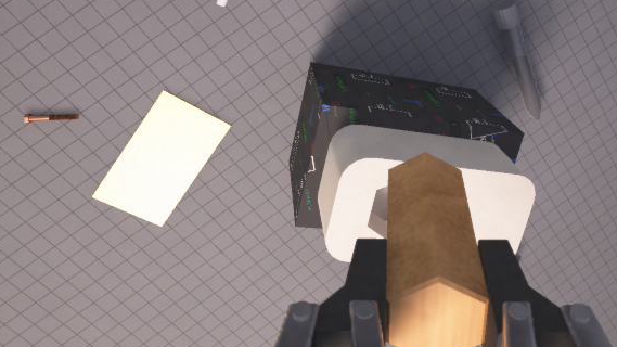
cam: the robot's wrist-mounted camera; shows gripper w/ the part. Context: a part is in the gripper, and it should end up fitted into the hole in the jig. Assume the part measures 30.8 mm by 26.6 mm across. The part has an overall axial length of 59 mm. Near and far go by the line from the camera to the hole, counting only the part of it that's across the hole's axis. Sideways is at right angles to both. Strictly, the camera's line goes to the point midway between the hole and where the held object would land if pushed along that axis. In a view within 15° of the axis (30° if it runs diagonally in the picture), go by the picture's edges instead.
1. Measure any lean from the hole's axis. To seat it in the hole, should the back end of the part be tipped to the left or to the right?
right
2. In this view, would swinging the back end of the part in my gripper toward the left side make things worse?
Yes
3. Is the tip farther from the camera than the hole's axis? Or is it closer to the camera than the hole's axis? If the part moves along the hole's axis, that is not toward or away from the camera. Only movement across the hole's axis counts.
Closer
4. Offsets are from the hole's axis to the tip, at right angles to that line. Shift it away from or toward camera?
Away
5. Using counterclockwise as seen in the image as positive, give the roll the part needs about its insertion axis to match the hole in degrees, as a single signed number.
-14
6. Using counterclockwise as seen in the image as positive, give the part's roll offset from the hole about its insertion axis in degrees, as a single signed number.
14
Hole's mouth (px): (404, 211)
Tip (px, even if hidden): (423, 185)
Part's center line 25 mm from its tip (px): (428, 232)
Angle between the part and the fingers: 0°
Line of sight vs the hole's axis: 36°
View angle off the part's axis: 36°
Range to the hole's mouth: 23.8 cm
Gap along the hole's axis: 30.1 mm
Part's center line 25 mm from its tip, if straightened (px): (446, 225)
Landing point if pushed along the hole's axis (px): (403, 149)
